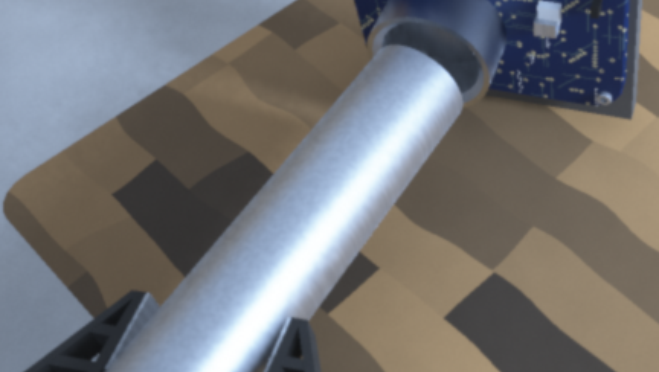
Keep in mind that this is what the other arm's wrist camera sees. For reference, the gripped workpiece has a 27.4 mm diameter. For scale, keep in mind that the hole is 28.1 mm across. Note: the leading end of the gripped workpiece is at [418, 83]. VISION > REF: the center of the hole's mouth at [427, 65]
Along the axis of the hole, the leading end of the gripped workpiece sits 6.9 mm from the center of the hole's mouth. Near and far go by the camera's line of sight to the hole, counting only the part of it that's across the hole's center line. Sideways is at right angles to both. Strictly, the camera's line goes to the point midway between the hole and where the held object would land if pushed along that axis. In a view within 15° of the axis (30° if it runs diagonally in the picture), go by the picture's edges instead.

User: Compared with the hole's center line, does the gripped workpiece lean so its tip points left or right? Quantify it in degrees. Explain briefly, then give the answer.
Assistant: Tip at [418, 83]
50 mm back along its center line: [307, 224]
If it were straight, that would be at [347, 235]
The difference has a component of 40.8 px left
At about 4.29 px/mm, that's 40.8 / 4.29 = 9.5 mm
Its tail end leans asin(9.5 / 50) = 11° that way, so its tip points right
Final answer: 11° right
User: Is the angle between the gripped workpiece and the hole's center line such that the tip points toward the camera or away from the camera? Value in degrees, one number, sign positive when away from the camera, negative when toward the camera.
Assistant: -6
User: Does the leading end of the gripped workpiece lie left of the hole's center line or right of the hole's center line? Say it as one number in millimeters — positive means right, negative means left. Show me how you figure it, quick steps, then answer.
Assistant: Tip at [418, 83], hole at [427, 65]
Gap along the axis ≈ 6.9 mm
Pushed straight in, it lands at [427, 65]
Its miss has a component of 0.5 px left
Scale that way ≈ 3.68 px/mm
Offset = 0.5 / 3.68 = 0.1 mm
Final answer: -0.1
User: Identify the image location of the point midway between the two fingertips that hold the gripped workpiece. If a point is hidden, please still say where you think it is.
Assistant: [223, 312]
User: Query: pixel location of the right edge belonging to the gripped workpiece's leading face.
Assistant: [460, 112]
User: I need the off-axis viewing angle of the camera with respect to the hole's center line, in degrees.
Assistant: 51
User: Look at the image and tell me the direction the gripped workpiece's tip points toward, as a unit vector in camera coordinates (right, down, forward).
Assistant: [0.44, -0.70, 0.56]
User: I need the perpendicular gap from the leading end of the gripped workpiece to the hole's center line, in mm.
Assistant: 0.3
